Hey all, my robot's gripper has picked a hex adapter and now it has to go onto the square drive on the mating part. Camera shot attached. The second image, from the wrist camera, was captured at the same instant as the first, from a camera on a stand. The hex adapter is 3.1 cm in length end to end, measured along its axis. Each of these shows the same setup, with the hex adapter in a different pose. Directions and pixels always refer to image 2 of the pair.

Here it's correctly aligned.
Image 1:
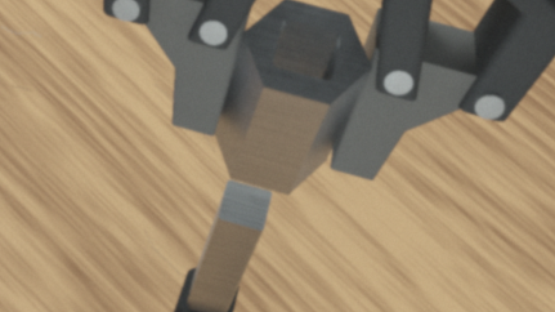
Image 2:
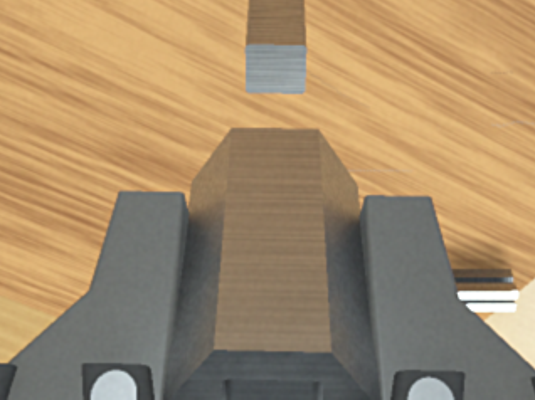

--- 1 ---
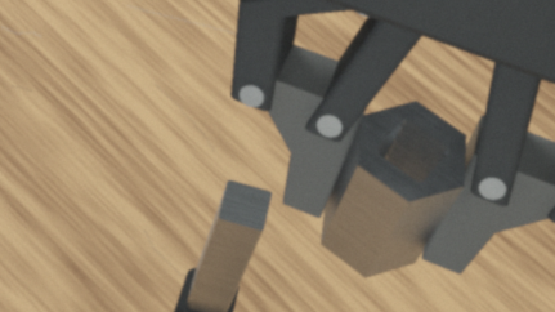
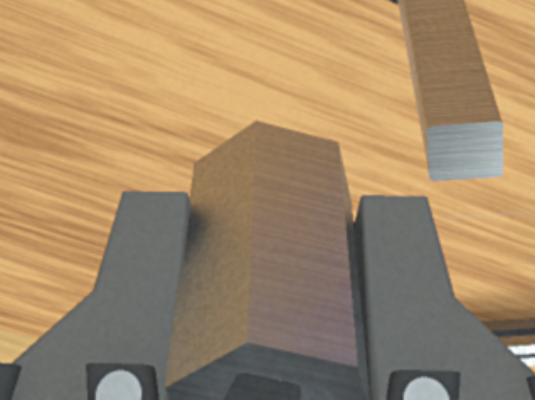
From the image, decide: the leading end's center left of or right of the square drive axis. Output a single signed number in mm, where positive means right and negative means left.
-25.0
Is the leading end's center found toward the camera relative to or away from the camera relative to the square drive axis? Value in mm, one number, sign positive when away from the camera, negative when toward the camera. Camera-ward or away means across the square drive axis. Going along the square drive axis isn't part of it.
1.0
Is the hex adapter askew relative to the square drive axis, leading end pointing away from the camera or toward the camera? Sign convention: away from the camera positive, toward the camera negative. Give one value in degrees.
-1
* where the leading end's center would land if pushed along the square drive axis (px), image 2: (274, 170)
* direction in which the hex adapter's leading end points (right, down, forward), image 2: [0.03, -0.53, 0.85]
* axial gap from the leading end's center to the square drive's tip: 2.1 mm
